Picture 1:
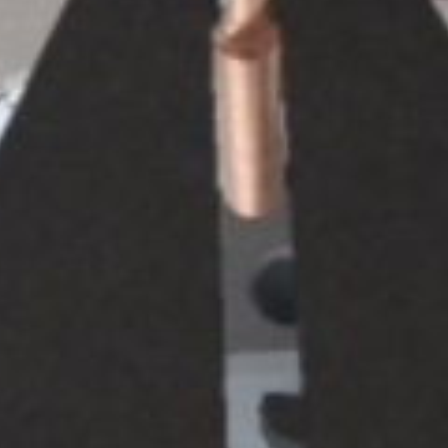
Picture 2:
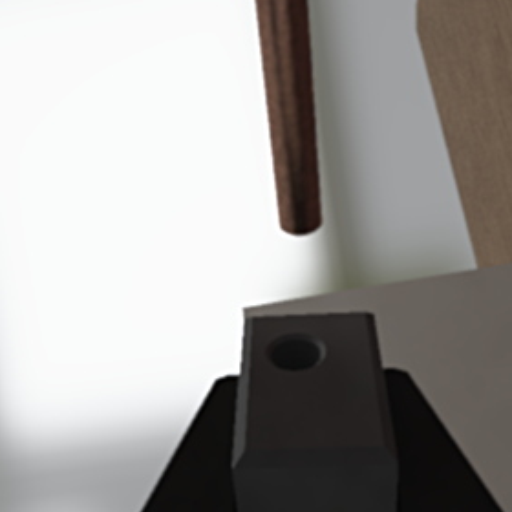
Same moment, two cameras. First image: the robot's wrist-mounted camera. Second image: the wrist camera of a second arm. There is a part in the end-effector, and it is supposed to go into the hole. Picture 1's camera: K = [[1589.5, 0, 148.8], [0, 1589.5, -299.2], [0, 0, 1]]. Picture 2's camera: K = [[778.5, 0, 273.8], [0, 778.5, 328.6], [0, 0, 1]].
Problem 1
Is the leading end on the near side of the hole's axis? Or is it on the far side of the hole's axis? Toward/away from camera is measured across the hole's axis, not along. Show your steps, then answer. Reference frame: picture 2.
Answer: Picture 2: leading end at (300, 226), hole at (295, 351)
Picture 1: leading end at (253, 189), hole at (289, 287)
Let g be the gap along the axis, d the offset away from picture 2's camera, and s the offset to the right in picture 2
s ≈ 1.6 mm
In picture 2 it looks 16.3 mm out along the axis: 0.79 g + 0.62 d - 0.01 s = 16.3
In picture 1 it looks -2.0 mm across the axis (right is positive): -1.0 d + 0.07 s = -2.0
Solving: g = 19.0 mm, d = 2.1 mm
=> Far side
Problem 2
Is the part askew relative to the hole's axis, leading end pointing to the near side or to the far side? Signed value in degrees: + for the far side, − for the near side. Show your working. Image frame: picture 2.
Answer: If it were straight, the part would be seen about 61° from end-on
It's seen about 58° from end-on
Its back end leans 61 - 58 = 3° to the near side, so its leading end points to the far side
=> 3
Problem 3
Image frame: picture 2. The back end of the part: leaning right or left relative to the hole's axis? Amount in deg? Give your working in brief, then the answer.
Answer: Leading end at (300, 226)
20 mm back along its center line: (288, 79)
If it were straight, that would be at (294, 75)
The difference has a component of 6.1 px left
At about 8.62 px/mm, that's 6.1 / 8.62 = 0.7 mm
Its back end leans asin(0.7 / 20) = 2° that way, so its leading end points right
=> 2 degrees left
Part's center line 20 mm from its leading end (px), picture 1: (248, 90)
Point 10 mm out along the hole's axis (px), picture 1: (283, 245)
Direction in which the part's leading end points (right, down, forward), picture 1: [0.07, 0.66, 0.75]
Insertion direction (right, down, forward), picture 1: [0.12, 0.68, 0.72]
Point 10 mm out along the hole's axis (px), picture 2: (292, 293)
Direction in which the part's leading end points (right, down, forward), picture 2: [0.10, 0.77, 0.63]
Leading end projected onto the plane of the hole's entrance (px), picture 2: (306, 341)
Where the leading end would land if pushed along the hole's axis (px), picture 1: (267, 274)
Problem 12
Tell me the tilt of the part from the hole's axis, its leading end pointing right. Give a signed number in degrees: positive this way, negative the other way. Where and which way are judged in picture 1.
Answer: -3
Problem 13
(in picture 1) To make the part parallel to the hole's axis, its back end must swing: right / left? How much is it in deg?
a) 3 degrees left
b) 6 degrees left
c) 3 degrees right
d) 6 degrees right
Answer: a
